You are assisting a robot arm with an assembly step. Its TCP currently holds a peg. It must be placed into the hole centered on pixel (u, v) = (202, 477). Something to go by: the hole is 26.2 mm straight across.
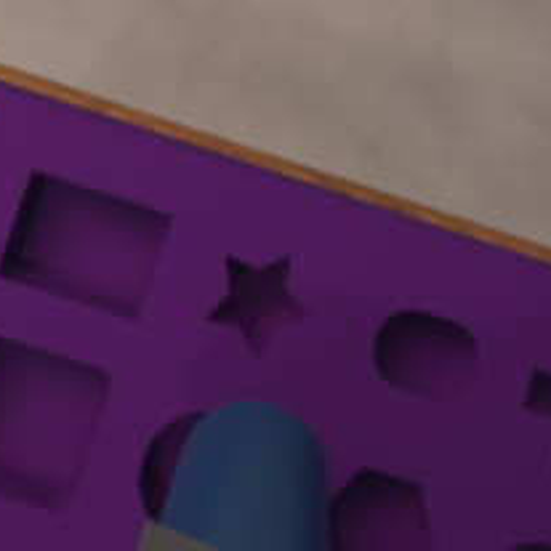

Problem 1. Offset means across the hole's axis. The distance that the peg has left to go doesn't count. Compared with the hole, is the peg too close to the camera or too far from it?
Too close
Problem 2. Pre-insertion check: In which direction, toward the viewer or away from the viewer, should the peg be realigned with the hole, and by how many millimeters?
Away from the viewer, 13 mm
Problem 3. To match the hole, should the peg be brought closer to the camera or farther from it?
Farther
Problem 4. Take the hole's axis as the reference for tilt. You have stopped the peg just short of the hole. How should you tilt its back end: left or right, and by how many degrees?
Right, 14°
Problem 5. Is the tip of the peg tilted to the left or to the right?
The tip is tilted to the right.
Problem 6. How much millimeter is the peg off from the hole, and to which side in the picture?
9 mm to the right
